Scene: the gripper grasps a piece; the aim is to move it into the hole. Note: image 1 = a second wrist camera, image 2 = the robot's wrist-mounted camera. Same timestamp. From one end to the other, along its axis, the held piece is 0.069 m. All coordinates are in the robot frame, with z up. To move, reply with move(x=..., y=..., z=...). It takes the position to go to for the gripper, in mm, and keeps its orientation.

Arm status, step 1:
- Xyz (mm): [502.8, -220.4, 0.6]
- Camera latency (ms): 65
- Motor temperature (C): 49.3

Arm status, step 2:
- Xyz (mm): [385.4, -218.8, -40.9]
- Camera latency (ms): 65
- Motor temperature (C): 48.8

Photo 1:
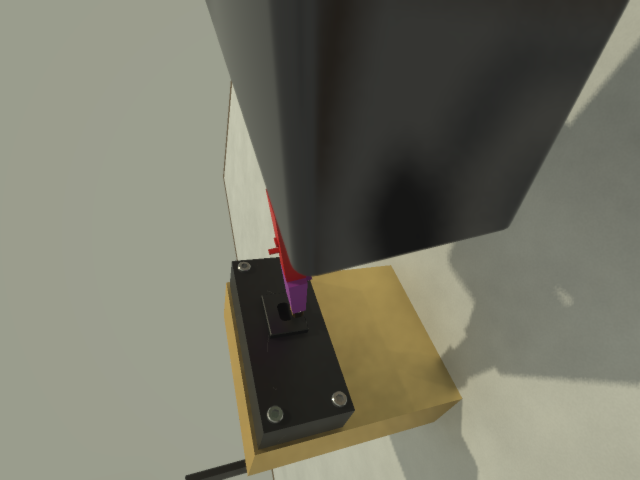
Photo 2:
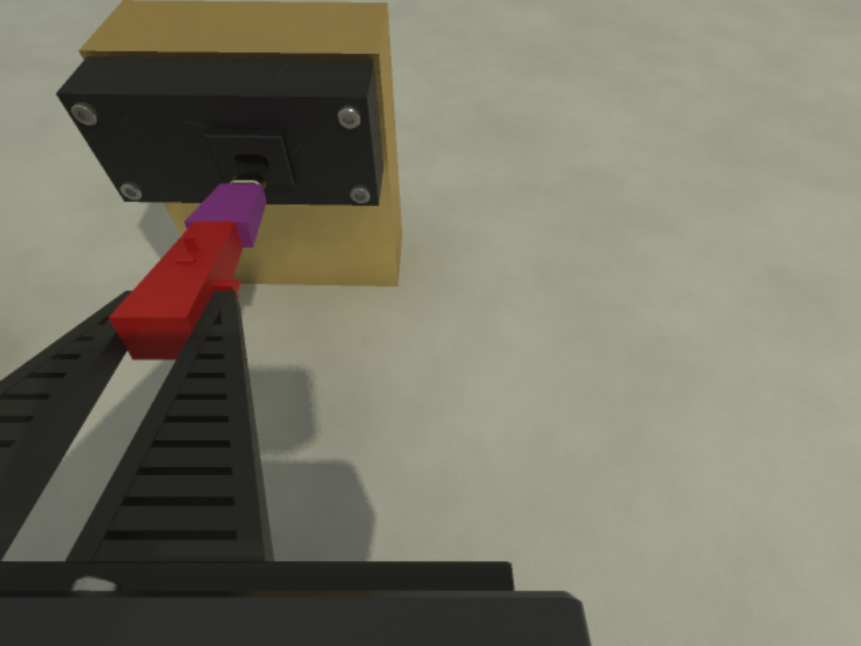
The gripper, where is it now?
[385.4, -218.8, -40.9]
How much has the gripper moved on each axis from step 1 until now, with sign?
[-117.4, 1.6, -41.5]
